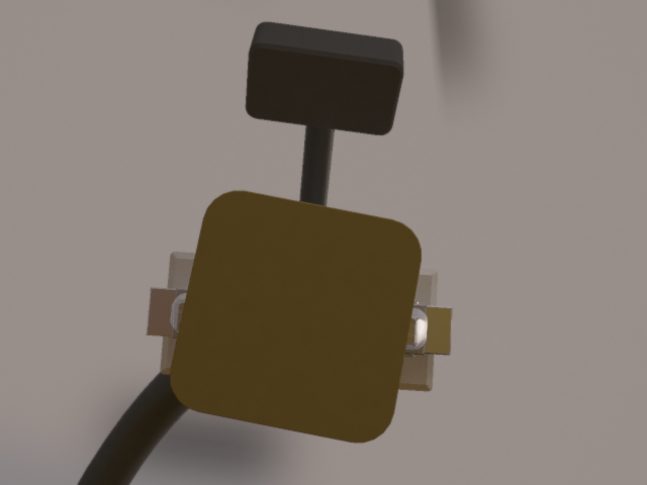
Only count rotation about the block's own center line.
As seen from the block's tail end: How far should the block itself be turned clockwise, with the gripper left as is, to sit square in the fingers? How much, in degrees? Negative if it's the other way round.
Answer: +7.3
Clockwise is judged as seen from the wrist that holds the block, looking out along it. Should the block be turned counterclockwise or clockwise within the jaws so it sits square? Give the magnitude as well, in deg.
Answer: clockwise, 7.3 deg
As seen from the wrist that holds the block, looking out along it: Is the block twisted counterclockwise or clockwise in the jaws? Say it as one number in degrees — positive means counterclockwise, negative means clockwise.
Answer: +7.3
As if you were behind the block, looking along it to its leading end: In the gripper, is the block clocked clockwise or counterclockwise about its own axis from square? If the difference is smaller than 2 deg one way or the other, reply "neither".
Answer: counterclockwise
